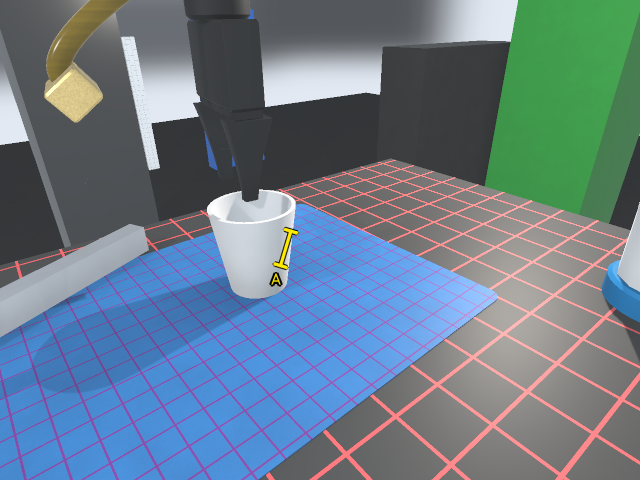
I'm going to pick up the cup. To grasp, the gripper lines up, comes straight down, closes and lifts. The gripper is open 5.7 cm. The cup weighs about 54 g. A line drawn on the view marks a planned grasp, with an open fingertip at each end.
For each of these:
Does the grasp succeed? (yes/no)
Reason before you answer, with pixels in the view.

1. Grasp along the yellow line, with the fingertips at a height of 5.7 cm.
Open fingertips: (280, 265) and (290, 231)
Way in: a finger hits the cup at (289, 208).
Answer: no
